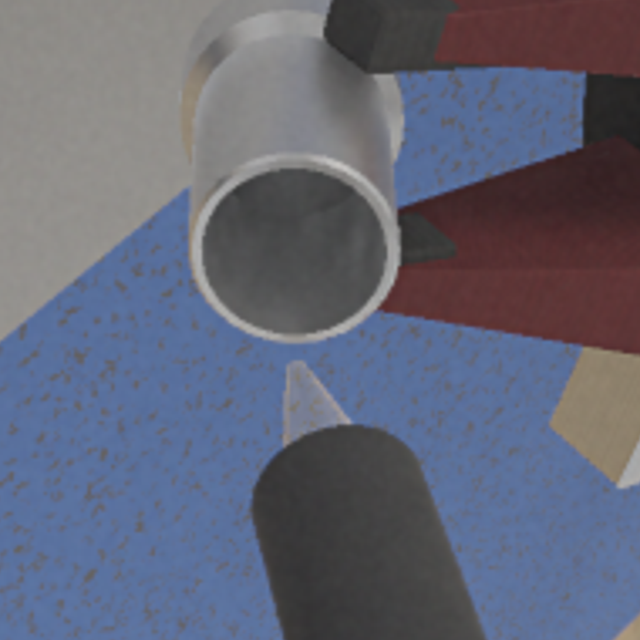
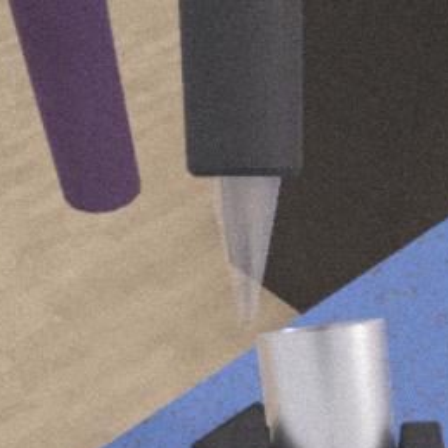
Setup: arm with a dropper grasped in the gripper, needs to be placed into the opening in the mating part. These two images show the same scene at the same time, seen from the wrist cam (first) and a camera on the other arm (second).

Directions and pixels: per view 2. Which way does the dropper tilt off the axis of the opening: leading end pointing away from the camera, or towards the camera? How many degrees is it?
8° away

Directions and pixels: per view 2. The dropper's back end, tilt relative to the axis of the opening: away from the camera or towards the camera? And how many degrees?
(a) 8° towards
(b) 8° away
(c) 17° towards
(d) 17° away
a

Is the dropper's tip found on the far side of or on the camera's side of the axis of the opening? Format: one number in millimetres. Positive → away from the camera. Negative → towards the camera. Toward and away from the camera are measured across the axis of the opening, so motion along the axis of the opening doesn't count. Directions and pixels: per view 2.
-3.1

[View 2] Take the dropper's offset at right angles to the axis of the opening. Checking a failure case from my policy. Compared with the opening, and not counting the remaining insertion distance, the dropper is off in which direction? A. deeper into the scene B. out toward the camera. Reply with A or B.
B

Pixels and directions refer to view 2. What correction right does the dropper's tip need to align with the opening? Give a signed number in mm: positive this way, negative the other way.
+10.9

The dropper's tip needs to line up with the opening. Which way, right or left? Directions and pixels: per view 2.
right
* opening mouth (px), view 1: (294, 255)
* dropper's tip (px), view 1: (296, 369)
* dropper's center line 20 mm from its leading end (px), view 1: (335, 490)
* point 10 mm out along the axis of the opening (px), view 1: (295, 320)
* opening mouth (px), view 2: (319, 326)
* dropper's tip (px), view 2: (247, 321)
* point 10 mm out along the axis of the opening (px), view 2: (312, 260)
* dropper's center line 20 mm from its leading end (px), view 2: (244, 180)
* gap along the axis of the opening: 2.1 mm
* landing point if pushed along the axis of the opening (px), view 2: (249, 335)
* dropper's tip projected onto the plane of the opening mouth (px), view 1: (296, 355)
